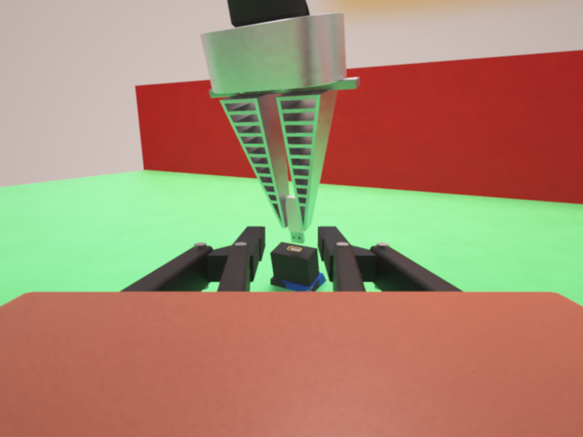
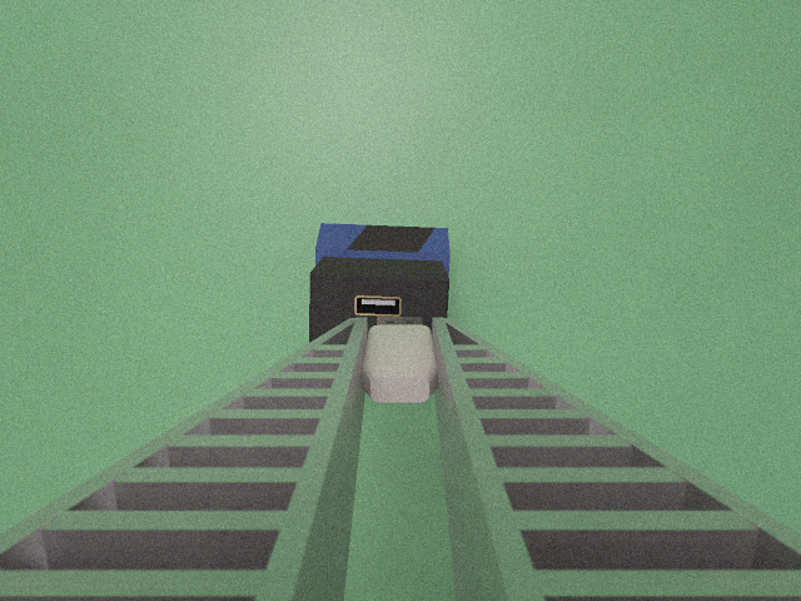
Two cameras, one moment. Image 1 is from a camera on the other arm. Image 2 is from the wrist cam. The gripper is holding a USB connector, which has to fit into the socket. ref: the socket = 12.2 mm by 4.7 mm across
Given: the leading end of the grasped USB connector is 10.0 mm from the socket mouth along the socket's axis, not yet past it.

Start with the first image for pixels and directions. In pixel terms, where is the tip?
[298, 241]
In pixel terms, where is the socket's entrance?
[294, 248]
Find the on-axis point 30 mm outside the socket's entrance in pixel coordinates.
[291, 220]
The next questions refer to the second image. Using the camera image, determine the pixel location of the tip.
[399, 324]
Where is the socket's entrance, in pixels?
[378, 306]
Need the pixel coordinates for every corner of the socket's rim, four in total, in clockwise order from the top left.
[356, 297], [399, 298], [399, 314], [356, 313]
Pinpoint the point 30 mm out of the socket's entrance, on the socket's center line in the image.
[373, 337]
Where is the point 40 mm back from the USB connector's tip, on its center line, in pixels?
[400, 379]
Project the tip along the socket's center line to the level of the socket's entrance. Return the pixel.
[399, 314]
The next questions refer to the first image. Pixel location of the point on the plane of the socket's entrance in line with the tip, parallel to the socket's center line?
[299, 251]
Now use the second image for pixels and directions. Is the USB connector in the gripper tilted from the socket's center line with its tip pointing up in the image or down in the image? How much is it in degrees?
0°
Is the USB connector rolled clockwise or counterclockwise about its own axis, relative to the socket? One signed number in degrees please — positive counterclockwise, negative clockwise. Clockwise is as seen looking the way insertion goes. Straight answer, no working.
2
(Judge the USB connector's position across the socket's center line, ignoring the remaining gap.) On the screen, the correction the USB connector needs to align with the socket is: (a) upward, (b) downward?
(a) upward
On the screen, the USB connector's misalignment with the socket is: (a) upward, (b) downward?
(b) downward
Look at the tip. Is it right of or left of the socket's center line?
Right
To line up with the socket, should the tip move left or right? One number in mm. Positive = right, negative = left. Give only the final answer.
-6
